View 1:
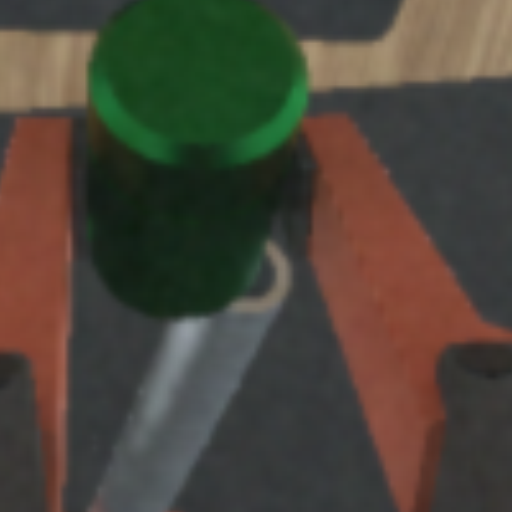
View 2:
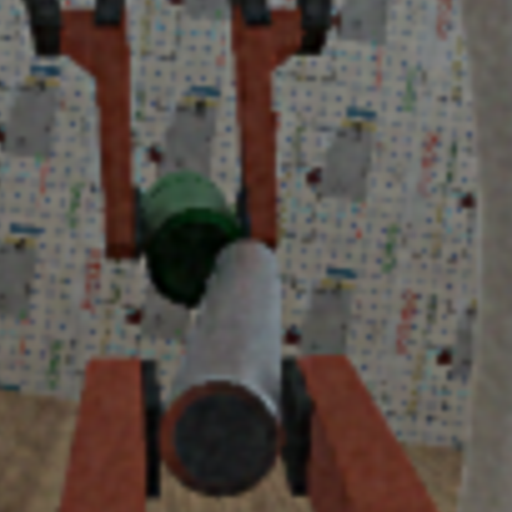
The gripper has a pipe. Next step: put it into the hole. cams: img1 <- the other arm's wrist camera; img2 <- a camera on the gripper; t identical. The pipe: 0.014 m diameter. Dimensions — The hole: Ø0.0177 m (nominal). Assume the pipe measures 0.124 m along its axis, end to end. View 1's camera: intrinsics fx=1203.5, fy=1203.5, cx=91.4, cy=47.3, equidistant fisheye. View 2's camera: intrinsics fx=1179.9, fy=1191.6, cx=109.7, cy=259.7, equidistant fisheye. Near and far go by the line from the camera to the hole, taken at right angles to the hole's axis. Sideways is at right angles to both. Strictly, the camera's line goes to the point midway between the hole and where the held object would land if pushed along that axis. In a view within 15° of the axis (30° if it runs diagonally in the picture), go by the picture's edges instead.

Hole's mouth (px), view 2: (197, 258)

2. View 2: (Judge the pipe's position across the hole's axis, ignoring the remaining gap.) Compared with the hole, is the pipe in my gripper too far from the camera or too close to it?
It's too far from the camera.

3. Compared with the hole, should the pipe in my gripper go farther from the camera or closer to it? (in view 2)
It should go closer to the camera.
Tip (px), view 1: (241, 269)
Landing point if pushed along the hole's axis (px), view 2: (241, 259)
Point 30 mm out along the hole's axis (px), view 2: (210, 301)
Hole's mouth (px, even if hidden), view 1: (176, 240)
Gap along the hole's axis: 10.1 mm
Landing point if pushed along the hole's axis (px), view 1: (250, 237)
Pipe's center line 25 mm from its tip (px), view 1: (201, 357)

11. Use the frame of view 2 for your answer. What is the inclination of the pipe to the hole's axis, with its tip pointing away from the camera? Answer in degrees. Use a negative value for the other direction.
11

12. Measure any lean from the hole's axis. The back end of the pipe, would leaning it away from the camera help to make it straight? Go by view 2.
Yes
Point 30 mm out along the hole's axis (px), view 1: (164, 326)
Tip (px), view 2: (246, 272)
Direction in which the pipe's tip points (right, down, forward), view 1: [0.15, -0.69, -0.71]
